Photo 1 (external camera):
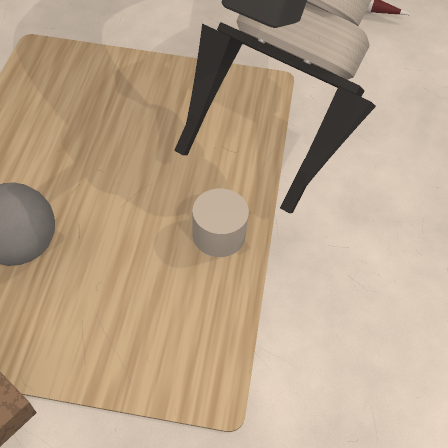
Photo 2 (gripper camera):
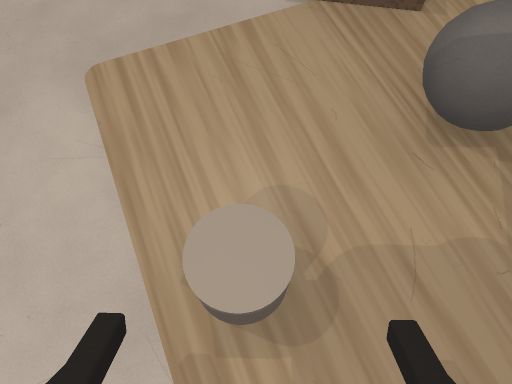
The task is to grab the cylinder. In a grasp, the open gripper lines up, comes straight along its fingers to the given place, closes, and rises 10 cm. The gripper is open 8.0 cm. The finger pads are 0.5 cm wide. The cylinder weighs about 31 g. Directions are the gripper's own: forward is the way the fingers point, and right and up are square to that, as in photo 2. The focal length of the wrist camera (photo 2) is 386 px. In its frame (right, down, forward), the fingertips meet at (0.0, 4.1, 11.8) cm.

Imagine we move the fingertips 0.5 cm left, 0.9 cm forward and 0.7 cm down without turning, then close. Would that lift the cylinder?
No
